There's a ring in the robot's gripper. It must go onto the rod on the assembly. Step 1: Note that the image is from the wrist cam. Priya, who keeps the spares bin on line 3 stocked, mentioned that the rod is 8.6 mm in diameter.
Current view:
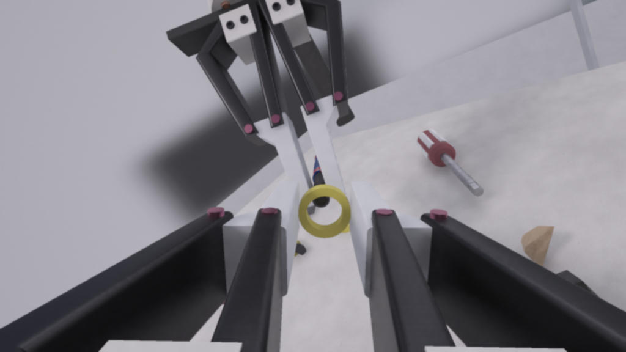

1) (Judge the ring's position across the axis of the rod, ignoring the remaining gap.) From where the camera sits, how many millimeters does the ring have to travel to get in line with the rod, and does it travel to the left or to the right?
1.6 mm, to the left
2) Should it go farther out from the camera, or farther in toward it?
Farther out from the camera, 1.2 mm.
